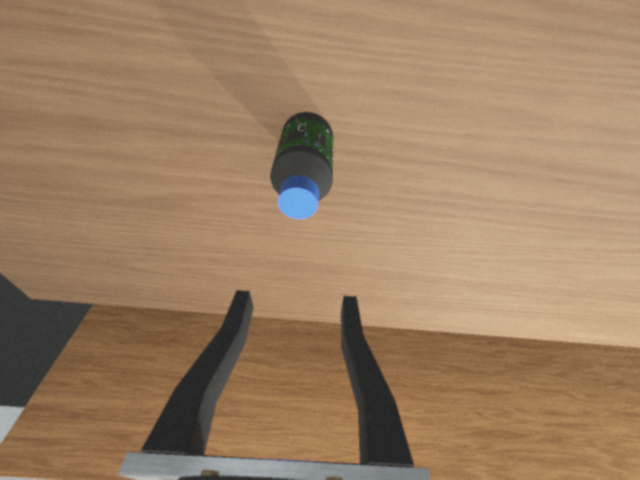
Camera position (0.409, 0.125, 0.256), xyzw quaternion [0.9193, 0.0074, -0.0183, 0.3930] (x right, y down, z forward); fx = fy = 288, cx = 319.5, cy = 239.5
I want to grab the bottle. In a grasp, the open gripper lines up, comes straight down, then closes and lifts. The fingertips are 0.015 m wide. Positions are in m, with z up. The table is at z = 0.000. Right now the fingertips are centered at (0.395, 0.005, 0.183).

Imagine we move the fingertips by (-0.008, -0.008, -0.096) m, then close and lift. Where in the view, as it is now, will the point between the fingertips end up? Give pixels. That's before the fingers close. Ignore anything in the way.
(299, 193)

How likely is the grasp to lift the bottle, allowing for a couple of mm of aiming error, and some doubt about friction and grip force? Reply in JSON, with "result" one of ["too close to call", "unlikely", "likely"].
{"result": "likely"}
